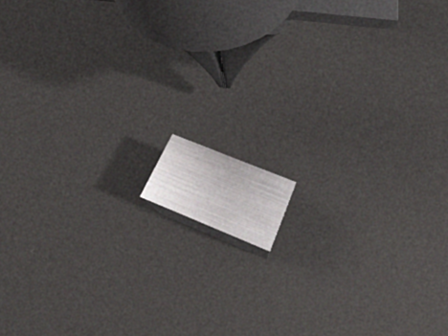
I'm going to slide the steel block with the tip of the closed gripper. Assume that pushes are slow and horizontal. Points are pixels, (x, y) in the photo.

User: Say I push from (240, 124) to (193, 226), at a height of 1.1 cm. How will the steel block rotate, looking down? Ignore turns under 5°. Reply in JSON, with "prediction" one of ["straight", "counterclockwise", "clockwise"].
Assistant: {"prediction": "counterclockwise"}
